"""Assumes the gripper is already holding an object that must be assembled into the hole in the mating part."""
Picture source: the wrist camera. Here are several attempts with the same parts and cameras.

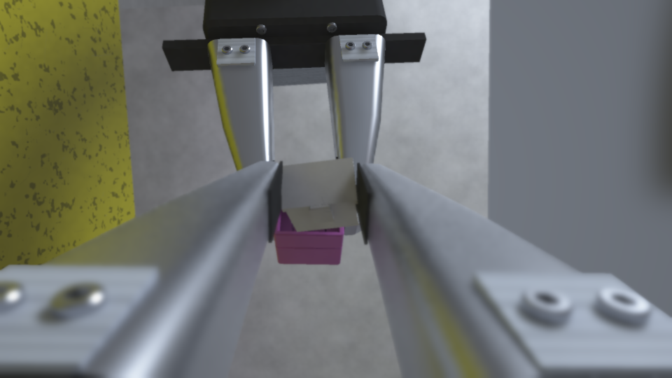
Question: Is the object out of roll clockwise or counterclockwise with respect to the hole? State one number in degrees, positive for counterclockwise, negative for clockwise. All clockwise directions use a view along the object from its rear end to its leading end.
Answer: 3

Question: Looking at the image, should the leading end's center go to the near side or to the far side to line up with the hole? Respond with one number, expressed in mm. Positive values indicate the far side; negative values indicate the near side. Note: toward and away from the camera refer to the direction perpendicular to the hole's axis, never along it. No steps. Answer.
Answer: 1.7

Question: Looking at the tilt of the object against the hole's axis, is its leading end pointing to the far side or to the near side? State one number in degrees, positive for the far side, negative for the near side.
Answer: 9

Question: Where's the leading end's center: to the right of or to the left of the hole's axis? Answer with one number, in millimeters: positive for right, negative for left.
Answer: 6.0

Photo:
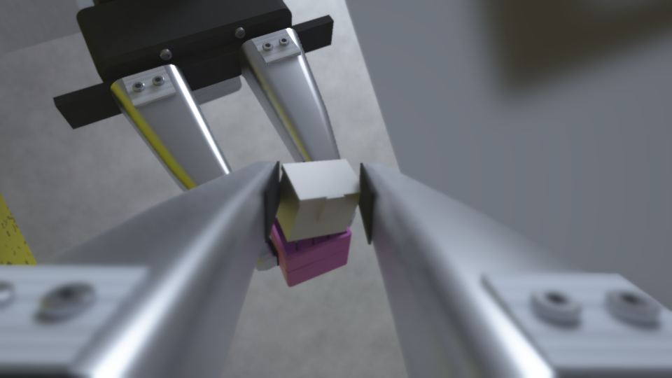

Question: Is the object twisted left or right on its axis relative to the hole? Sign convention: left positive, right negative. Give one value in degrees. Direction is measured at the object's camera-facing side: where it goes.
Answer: 1

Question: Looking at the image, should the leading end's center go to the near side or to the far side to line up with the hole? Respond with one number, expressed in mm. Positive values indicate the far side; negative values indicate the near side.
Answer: 0.1

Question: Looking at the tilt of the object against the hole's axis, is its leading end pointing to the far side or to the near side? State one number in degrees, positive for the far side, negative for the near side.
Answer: -11

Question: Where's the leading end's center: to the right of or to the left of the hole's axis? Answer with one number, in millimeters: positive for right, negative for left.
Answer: -0.2

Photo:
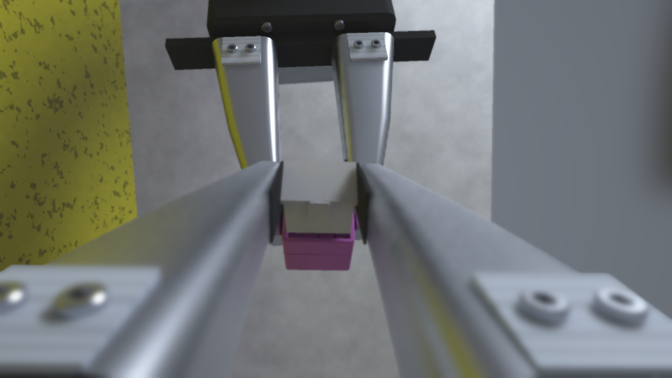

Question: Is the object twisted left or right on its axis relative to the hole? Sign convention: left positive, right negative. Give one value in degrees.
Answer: 0

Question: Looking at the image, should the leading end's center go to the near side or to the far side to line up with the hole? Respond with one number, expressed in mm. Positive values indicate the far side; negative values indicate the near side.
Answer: 0.0

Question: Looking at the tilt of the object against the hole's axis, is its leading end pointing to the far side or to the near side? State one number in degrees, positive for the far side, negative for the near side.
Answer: 0

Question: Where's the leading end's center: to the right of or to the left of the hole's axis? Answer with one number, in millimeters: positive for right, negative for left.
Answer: 0.0

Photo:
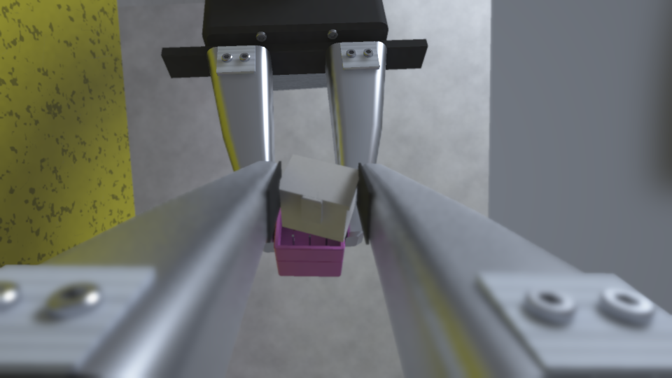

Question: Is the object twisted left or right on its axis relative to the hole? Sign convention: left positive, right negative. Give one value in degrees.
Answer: 16

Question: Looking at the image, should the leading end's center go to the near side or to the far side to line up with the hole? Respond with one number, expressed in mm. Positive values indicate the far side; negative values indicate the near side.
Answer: 0.9

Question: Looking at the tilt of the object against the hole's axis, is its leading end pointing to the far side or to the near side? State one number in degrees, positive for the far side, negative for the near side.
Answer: -5

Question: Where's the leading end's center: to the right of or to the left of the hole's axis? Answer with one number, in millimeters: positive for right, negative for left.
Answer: 3.1

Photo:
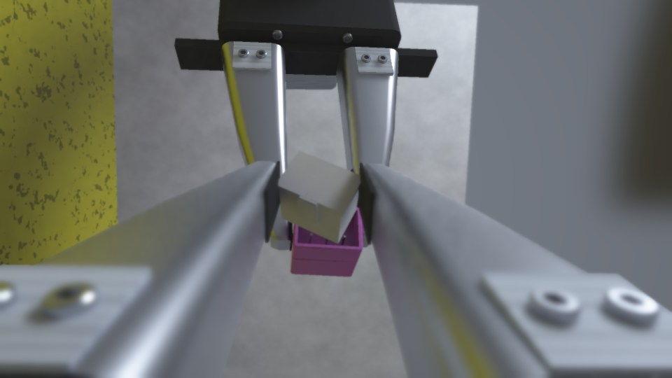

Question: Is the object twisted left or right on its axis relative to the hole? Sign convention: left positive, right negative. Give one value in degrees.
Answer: 26

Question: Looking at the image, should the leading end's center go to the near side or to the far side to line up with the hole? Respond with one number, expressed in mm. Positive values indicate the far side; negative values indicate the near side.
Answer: 1.3

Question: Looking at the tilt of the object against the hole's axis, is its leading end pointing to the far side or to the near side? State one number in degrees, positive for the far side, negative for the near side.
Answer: 1

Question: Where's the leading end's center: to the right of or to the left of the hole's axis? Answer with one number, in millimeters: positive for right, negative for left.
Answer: -4.0

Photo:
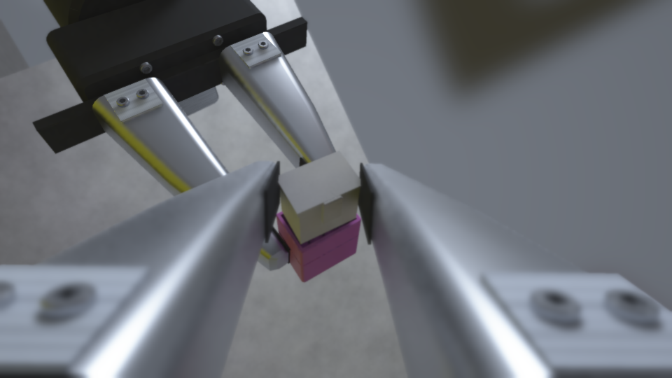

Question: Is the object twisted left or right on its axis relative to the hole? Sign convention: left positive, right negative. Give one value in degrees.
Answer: 3

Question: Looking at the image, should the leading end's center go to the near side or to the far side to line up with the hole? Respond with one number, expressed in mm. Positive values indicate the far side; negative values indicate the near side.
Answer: 0.0

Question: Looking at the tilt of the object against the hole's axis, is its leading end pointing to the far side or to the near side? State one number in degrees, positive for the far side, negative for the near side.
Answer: 2

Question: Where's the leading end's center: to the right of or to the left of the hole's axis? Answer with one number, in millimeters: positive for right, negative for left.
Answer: 0.0

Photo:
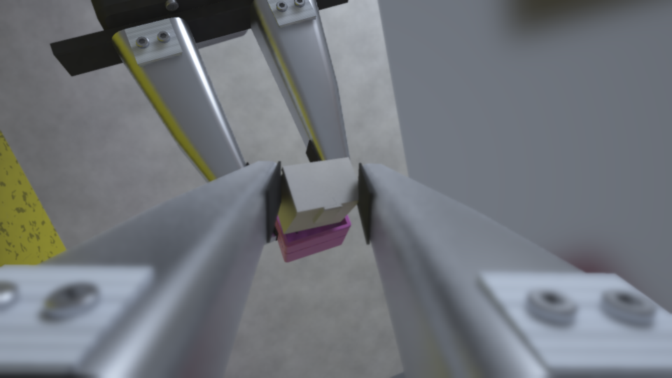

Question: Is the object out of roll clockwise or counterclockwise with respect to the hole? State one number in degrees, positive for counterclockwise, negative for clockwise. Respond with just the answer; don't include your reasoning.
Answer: -1

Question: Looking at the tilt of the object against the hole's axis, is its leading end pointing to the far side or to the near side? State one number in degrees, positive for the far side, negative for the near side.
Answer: -6

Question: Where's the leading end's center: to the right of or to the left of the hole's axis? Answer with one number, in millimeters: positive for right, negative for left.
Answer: -1.9

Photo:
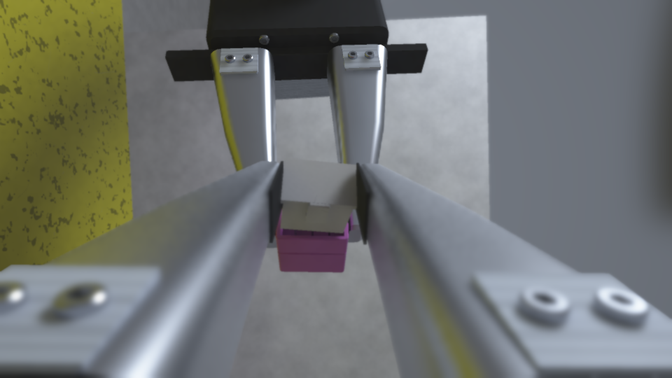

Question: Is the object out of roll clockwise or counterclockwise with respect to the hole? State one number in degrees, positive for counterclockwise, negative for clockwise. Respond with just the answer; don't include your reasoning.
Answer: 0

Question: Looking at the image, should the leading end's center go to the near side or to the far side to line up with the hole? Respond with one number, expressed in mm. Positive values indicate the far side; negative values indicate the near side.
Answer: -0.1

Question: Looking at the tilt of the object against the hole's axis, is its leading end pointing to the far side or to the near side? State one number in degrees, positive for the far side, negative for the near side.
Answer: 8

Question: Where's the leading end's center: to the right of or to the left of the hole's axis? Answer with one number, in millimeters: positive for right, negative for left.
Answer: 0.0
